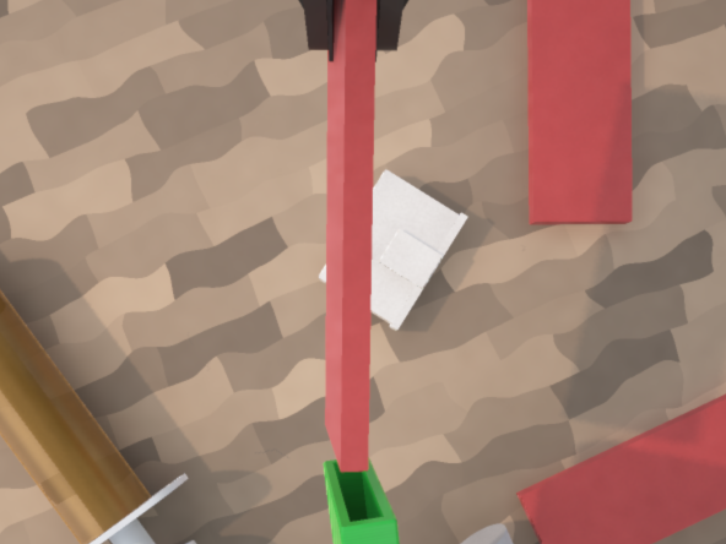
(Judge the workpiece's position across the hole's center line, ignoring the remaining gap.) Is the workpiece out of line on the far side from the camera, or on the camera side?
On the far side from the camera, 6 mm.
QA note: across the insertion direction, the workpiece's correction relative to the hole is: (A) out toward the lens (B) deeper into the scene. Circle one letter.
A
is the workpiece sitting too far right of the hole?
no
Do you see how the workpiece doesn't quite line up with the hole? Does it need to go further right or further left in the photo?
It needs to go further right.
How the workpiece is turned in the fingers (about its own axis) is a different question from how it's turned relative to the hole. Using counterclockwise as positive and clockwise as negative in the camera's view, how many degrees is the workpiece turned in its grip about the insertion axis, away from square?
+7°
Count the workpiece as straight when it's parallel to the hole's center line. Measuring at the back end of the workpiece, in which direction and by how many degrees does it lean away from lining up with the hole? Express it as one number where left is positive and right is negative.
-7°
